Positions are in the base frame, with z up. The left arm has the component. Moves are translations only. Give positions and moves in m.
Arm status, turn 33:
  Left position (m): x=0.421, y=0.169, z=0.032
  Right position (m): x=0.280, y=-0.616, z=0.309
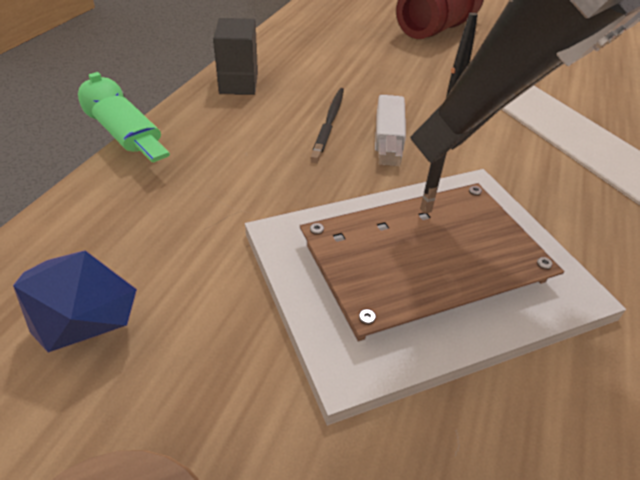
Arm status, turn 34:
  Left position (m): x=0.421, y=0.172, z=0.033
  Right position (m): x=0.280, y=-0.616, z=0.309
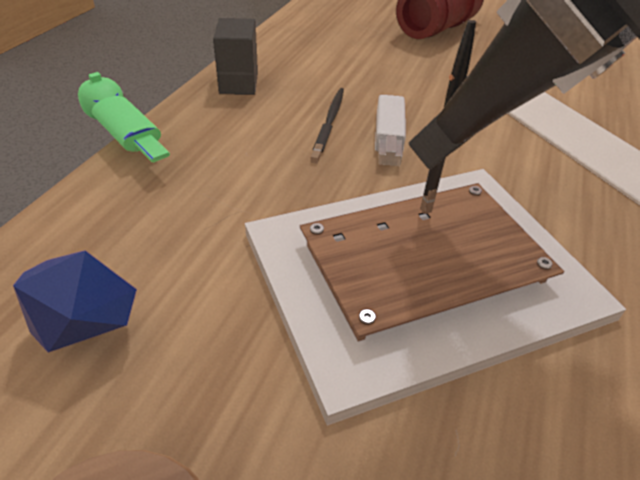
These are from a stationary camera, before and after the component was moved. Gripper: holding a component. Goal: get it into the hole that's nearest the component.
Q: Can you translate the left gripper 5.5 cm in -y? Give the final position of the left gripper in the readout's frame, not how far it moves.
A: x=0.421, y=0.117, z=0.033
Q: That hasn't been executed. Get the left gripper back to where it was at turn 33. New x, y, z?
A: x=0.421, y=0.169, z=0.032
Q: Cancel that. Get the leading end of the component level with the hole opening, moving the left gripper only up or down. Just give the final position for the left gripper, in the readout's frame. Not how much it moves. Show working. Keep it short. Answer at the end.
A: Now at x=0.421, y=0.172, z=0.033
Move by x=0.000, y=0.000, z=-0.003
x: 0.421 + 0.000 = 0.421
y: 0.172 + 0.000 = 0.172
z: 0.033 - 0.003 = 0.030
=> x=0.421, y=0.172, z=0.030
